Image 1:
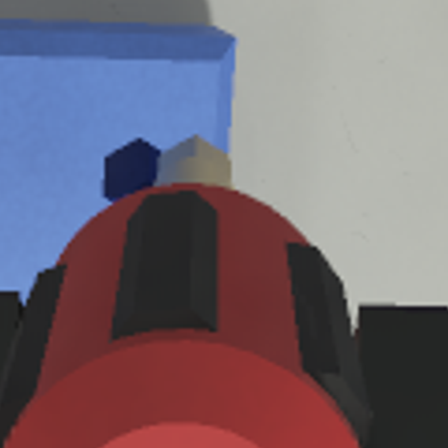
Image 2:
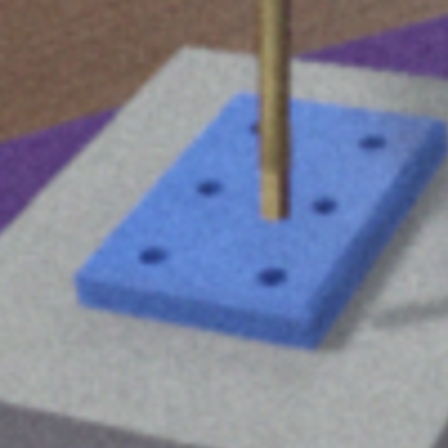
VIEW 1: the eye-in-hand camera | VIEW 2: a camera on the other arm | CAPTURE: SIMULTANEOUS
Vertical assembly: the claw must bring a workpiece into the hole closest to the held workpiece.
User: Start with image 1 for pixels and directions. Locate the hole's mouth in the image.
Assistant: x=137, y=177

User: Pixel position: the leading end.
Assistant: x=194, y=173

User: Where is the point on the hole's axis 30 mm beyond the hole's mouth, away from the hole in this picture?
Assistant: x=231, y=251

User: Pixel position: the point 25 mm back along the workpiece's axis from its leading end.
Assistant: x=191, y=244

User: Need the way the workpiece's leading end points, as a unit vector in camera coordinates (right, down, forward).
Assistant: [0.02, -0.37, 0.93]

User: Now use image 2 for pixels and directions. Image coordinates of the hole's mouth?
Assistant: x=272, y=277

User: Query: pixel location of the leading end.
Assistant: x=276, y=218

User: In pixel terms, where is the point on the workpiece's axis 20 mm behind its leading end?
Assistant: x=274, y=117

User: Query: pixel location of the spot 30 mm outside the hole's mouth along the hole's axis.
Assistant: x=254, y=147

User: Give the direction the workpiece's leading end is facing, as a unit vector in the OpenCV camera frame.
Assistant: [0.00, 0.92, 0.40]

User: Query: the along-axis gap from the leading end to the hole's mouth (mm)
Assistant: 15

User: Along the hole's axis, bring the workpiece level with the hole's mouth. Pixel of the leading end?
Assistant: x=284, y=282

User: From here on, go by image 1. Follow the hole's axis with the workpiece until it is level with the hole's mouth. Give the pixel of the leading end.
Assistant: x=149, y=141

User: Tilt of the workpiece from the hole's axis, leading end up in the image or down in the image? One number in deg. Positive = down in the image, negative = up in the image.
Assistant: 0

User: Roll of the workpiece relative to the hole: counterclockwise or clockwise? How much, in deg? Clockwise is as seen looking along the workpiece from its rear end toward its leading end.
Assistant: 2 degrees counterclockwise

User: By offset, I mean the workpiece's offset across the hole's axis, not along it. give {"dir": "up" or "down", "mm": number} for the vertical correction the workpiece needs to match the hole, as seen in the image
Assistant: {"dir": "down", "mm": 3}

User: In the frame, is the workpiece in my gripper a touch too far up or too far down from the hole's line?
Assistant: up

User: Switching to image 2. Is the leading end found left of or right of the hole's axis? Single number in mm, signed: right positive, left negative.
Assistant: 2

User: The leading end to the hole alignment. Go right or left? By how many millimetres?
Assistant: 2 mm left

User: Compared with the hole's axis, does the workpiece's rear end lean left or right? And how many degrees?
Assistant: 6 degrees right
